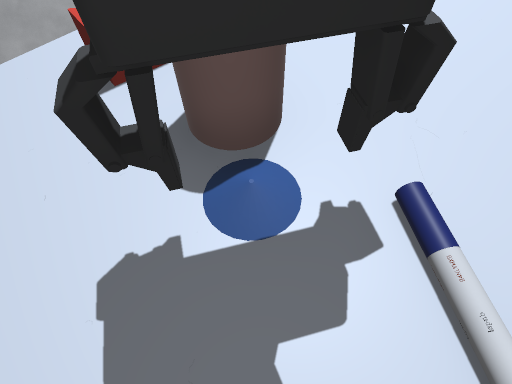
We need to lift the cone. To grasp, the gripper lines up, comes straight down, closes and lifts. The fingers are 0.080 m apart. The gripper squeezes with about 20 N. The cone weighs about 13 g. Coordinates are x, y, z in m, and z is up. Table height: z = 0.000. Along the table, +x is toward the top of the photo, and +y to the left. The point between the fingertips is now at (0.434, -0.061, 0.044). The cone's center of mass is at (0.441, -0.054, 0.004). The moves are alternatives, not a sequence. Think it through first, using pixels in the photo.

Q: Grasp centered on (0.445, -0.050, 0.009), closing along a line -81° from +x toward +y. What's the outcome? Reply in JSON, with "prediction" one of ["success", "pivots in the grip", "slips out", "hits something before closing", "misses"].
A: Open fingertips: (176, 191) and (311, 172)
Their height above the table: 0.009 m
Way in: clear.
The fingers overlap it by 0.006 m from their tips.
They meet a corner or a slope.
That's too steep for friction to hold.
Answer: {"prediction": "slips out"}

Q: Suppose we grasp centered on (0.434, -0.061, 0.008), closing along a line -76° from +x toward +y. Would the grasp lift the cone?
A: Open fingertips: (194, 214) and (330, 184)
Their height above the table: 0.008 m
Way in: clear.
The fingers overlap it by 0.007 m from their tips.
They meet a corner or a slope.
That's too steep for friction to hold.
Answer: No
